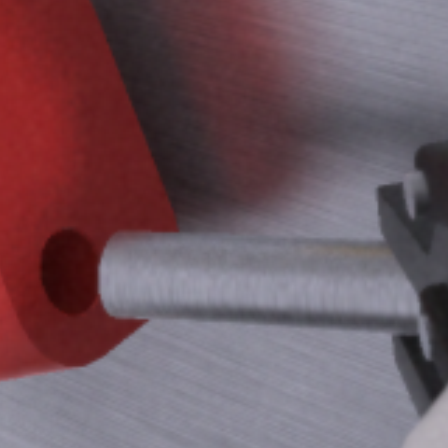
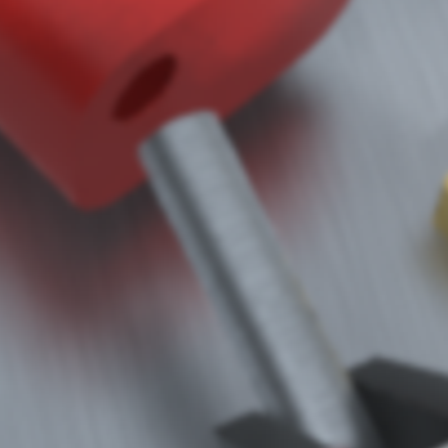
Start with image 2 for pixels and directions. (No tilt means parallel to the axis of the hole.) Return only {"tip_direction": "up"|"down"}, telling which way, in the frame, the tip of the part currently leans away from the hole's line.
{"tip_direction": "up"}
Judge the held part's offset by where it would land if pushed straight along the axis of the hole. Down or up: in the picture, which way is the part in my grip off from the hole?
down
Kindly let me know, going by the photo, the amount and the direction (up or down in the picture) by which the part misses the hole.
Down, 1.7 mm
